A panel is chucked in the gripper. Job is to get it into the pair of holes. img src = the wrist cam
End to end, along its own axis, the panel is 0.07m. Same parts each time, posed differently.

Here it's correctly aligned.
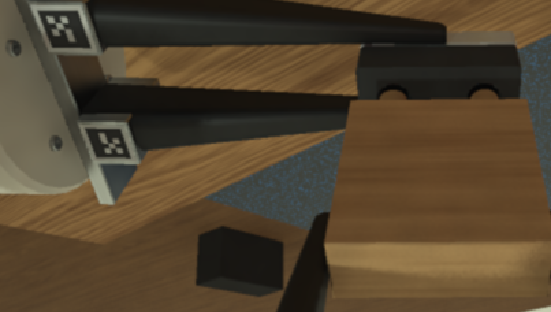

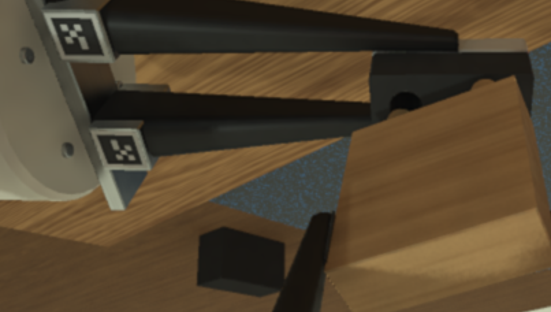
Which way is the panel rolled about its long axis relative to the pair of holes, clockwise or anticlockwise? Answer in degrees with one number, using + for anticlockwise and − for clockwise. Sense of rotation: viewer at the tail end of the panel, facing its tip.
+22

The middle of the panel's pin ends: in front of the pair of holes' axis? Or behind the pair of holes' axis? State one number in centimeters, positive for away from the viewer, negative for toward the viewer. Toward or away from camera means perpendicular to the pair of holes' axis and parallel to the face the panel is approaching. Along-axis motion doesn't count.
0.0

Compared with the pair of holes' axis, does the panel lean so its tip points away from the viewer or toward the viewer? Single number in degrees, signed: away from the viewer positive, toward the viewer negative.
+2

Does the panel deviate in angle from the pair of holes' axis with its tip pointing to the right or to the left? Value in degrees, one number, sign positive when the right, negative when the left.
+1

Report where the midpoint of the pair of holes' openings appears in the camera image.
(451, 105)

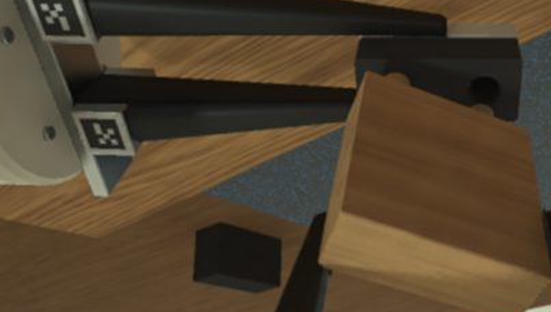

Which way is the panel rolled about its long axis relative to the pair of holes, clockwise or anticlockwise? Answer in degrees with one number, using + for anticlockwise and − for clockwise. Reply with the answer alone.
-23

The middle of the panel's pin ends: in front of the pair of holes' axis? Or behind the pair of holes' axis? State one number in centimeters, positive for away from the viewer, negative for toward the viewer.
+0.3

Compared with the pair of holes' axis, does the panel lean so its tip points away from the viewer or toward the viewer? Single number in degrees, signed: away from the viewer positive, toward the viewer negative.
0

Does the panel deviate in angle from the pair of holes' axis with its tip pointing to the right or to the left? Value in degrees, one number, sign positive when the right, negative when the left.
+1

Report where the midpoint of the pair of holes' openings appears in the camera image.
(438, 91)

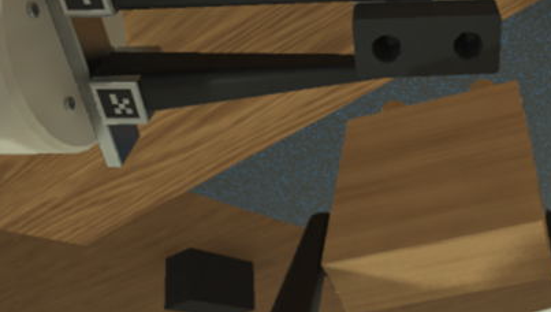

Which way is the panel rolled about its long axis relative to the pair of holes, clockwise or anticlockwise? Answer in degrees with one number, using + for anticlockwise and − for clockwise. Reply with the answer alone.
+15

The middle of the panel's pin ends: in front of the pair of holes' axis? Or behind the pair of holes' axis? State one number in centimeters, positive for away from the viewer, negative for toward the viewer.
+0.3

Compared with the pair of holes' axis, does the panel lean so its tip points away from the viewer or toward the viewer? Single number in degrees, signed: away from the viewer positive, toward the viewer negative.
-1

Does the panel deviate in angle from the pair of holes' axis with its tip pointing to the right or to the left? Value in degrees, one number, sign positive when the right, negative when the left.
+4

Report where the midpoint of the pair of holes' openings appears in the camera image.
(427, 47)

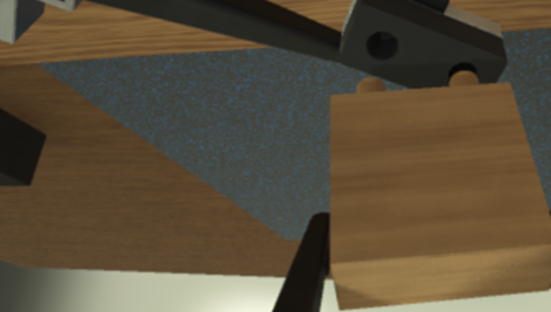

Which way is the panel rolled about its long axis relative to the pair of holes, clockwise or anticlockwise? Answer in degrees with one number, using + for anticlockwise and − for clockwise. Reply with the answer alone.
+25

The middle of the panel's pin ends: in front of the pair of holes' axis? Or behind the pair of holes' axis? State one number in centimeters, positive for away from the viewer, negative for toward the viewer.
0.0

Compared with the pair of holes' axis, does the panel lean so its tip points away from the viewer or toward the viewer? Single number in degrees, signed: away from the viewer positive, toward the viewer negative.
-5

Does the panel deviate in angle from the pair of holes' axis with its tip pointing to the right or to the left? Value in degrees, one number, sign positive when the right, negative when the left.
-4

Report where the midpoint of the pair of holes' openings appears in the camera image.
(423, 61)

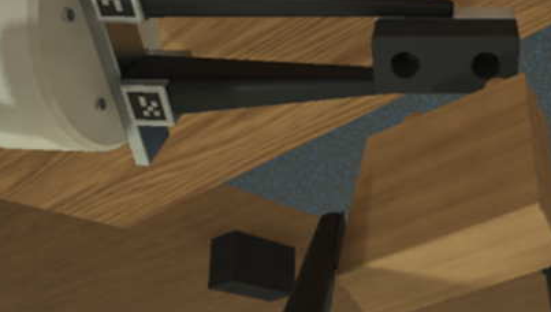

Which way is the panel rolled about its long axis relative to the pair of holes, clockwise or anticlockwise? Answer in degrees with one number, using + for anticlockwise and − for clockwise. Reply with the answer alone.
+27

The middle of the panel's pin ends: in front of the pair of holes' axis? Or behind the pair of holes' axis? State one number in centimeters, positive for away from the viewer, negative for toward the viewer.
-0.1

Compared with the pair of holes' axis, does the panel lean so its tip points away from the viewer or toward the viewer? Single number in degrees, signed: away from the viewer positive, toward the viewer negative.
+1

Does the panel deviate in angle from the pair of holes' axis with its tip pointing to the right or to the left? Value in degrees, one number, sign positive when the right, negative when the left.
+2

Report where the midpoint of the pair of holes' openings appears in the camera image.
(445, 65)

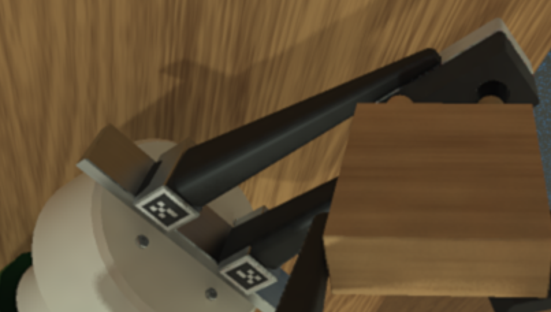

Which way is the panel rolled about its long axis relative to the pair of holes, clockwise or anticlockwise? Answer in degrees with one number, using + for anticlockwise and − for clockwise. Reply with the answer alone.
-34

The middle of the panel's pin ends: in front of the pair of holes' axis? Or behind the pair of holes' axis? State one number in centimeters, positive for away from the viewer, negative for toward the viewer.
-0.4

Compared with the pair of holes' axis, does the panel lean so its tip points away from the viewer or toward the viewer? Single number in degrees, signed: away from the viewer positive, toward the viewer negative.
+3

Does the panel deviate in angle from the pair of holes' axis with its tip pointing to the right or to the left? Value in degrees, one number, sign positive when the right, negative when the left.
+2

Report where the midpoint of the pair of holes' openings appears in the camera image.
(454, 116)

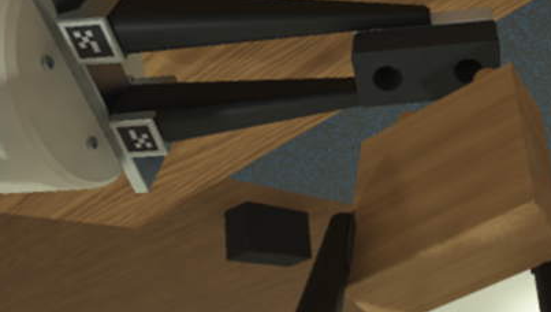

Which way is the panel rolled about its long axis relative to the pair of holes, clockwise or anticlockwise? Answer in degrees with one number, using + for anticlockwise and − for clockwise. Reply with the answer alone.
+27

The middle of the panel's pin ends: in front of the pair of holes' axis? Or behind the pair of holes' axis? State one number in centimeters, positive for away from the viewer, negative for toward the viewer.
-0.7

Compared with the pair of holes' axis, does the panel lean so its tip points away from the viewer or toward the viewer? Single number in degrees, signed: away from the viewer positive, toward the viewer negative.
+4

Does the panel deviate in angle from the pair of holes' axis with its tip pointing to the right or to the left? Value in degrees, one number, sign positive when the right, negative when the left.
+2

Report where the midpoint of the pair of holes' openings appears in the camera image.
(427, 75)
